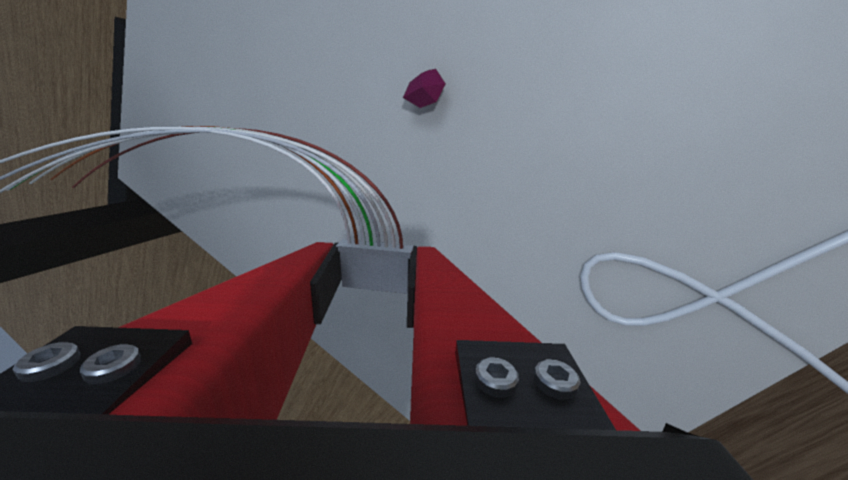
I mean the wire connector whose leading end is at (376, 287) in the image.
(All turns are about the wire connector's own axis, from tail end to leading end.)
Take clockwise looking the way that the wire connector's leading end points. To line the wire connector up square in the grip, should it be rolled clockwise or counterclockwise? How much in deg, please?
8.4 degrees counterclockwise
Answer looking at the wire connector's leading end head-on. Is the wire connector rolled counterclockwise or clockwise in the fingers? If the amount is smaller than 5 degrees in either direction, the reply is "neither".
Counterclockwise
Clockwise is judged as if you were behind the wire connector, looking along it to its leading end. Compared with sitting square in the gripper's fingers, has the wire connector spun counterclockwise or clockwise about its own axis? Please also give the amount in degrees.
8.4 degrees clockwise
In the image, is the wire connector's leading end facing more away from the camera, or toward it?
Away
